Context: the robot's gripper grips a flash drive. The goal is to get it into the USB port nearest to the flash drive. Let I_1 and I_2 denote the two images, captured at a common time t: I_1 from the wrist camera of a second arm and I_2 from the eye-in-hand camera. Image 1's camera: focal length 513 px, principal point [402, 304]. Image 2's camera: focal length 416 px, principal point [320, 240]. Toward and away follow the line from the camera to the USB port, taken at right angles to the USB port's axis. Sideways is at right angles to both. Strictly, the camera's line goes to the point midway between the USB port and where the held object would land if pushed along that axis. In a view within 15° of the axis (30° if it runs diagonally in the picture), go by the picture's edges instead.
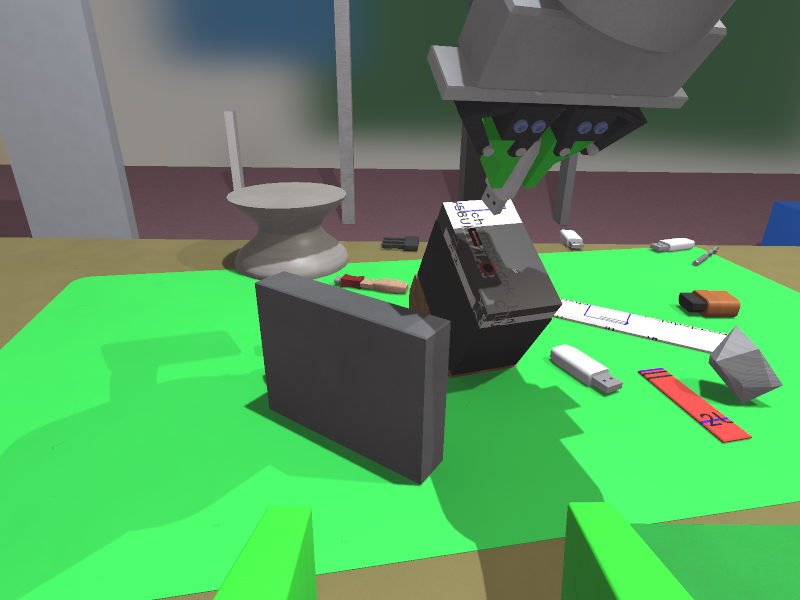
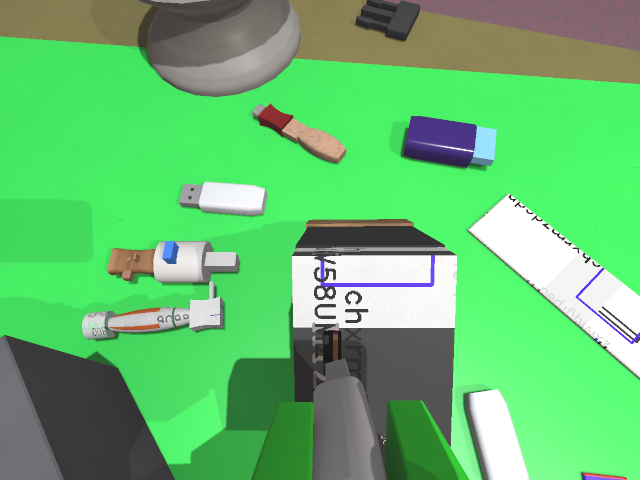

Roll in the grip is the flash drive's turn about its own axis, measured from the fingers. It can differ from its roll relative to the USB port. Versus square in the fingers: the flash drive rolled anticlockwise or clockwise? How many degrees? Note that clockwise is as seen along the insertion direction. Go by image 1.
15° anticlockwise

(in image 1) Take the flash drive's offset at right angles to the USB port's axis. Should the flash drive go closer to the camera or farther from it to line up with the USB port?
Closer

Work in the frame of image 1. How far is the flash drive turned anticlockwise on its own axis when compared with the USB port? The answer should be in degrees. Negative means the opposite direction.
+15

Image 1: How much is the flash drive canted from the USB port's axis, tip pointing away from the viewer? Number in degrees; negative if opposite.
-2

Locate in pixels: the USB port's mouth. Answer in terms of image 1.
[474, 236]

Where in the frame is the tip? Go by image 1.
[490, 206]

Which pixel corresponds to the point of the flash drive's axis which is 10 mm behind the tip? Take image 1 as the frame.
[497, 192]

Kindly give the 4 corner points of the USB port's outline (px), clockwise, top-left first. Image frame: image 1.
[466, 228], [475, 227], [482, 245], [474, 246]

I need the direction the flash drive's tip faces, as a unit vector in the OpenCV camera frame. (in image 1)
[-0.22, 0.55, 0.80]

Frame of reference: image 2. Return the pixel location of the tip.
[342, 386]

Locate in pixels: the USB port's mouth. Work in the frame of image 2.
[332, 352]

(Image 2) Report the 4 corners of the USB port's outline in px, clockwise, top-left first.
[322, 330], [341, 330], [341, 375], [323, 374]

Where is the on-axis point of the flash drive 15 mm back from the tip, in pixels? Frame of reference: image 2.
[346, 426]

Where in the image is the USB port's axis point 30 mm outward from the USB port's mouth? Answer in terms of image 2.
[330, 415]

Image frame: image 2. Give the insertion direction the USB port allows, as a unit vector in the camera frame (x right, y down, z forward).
[0.04, -0.14, 0.99]

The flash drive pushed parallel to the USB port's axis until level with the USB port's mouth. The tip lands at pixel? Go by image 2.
[341, 347]

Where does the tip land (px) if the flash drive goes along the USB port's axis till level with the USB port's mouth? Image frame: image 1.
[477, 234]

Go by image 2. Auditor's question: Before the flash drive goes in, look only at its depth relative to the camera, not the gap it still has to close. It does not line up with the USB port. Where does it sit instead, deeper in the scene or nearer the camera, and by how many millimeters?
Nearer the camera, 1.7 mm

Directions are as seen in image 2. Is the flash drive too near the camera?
Yes
